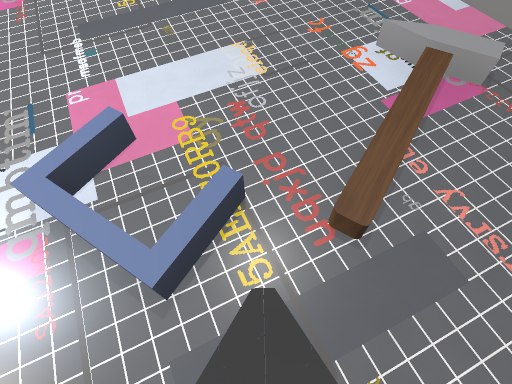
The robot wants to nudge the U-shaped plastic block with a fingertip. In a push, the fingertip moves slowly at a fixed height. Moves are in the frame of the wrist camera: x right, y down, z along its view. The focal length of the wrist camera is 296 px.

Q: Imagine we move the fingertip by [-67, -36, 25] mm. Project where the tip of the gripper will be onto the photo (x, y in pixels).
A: [149, 224]

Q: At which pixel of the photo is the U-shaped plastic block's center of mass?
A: [120, 204]

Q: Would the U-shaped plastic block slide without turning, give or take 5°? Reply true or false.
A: true
